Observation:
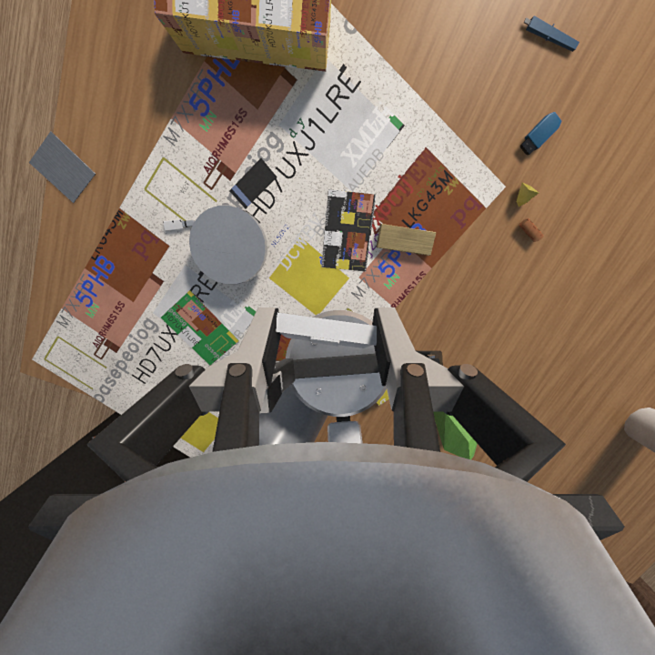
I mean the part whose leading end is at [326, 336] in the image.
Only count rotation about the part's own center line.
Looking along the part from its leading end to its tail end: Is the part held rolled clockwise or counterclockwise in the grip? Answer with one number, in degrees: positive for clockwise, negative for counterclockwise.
-8

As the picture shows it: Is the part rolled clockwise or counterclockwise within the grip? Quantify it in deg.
8 degrees clockwise

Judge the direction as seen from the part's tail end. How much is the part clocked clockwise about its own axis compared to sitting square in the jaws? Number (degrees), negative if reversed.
+8

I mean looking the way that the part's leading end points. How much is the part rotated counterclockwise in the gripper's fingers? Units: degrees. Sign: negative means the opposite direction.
-8
